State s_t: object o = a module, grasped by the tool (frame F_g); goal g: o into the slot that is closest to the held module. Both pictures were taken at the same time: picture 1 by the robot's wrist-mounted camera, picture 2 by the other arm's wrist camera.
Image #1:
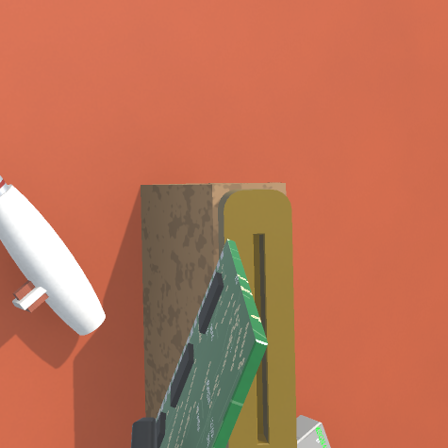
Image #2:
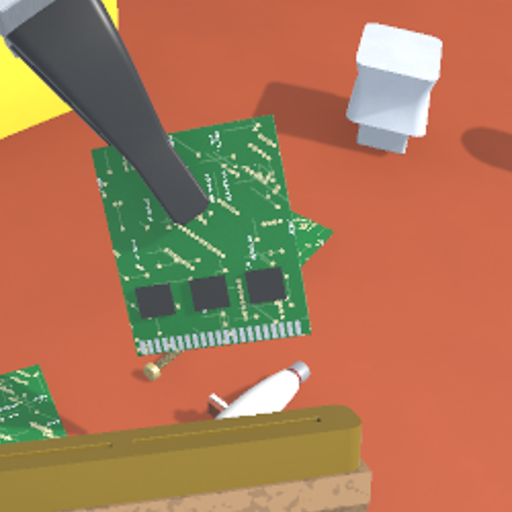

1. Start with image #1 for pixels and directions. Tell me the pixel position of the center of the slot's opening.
(260, 339)
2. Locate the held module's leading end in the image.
(189, 345)
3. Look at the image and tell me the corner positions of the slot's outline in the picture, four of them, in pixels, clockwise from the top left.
(253, 234), (263, 234), (268, 443), (257, 443)
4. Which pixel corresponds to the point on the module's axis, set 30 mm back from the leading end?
(191, 417)
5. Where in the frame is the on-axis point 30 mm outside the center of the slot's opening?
(289, 377)
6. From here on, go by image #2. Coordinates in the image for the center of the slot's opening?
(228, 430)
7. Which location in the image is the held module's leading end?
(222, 344)
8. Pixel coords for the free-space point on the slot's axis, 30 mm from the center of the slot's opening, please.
(223, 309)
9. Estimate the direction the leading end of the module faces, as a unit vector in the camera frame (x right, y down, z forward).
[0.21, 0.92, 0.32]
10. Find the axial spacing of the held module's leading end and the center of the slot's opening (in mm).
15.9 mm
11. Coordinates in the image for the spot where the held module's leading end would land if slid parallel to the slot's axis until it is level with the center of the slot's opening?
(225, 403)
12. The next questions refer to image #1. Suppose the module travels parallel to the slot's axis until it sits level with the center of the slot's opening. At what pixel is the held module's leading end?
(184, 328)
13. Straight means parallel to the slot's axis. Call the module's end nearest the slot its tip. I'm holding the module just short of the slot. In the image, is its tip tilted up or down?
Up
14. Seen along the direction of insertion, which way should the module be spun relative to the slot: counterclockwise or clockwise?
It should be spun counterclockwise.
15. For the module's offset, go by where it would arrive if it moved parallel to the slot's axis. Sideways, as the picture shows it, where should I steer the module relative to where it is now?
Further right
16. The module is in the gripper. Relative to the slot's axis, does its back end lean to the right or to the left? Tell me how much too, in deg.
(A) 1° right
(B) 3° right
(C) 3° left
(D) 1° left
C
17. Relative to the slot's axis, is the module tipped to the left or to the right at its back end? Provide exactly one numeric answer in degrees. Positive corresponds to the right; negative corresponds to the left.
-3
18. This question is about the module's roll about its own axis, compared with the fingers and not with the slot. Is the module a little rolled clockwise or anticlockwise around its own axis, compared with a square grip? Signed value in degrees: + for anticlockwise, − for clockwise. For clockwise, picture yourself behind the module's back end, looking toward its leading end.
-22
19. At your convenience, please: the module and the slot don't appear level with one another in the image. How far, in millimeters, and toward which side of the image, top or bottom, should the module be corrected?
Toward the bottom, 2.6 mm
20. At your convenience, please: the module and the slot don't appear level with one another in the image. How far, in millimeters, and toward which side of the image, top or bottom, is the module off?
Toward the top, 2.6 mm
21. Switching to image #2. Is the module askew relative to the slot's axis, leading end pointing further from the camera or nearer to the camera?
nearer
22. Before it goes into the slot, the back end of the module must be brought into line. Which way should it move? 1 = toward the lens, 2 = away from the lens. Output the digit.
1
